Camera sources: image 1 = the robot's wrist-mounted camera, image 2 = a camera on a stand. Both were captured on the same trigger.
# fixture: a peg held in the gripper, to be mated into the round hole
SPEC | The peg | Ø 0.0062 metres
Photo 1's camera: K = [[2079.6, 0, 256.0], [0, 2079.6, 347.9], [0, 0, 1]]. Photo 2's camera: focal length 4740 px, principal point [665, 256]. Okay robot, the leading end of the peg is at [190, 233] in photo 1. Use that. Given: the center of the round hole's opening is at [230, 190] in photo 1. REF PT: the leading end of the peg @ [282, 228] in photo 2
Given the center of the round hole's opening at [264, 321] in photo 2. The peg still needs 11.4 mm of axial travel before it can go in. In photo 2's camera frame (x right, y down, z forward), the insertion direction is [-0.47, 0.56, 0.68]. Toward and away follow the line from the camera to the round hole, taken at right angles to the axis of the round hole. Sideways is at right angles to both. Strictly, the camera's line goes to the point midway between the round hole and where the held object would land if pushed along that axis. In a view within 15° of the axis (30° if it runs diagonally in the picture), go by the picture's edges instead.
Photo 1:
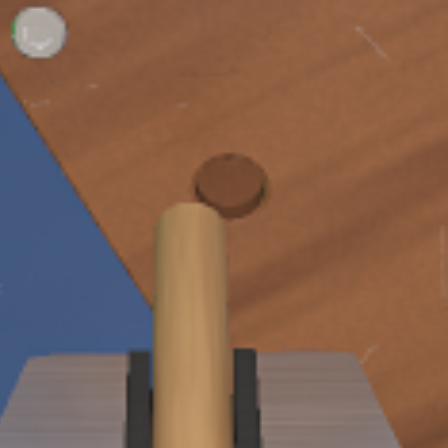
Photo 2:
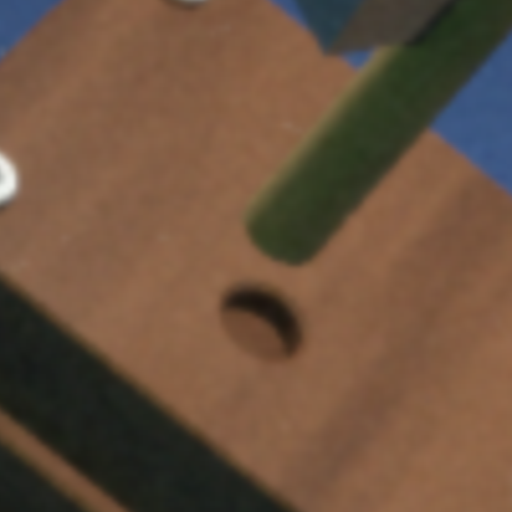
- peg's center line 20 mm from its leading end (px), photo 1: [192, 357]
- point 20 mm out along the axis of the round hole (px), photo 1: [233, 291]
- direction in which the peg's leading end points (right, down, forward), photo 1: [-0.03, -0.54, 0.84]
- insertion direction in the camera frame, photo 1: [-0.03, -0.49, 0.87]
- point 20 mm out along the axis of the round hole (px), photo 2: [382, 165]
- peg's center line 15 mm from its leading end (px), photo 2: [379, 115]
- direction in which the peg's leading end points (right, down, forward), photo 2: [-0.51, 0.52, 0.69]
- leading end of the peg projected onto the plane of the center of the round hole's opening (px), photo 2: [217, 316]
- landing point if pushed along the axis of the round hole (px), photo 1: [190, 178]
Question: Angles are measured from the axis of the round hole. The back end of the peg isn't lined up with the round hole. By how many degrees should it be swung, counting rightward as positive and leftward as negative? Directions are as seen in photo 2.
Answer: -3°
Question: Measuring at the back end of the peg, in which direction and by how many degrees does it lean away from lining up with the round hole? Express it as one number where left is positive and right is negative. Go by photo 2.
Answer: -3°
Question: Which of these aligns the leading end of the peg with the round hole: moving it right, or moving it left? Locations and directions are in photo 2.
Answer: right
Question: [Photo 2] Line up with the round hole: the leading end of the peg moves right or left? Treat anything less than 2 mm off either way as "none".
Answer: right
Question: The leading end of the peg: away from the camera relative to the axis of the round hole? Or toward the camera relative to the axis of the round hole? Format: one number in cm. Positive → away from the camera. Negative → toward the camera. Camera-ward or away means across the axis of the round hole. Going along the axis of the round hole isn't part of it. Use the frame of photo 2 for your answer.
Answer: -0.24
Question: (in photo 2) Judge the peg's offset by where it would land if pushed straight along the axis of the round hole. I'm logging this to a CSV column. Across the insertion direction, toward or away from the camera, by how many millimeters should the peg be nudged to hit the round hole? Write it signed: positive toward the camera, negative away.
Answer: -2.4
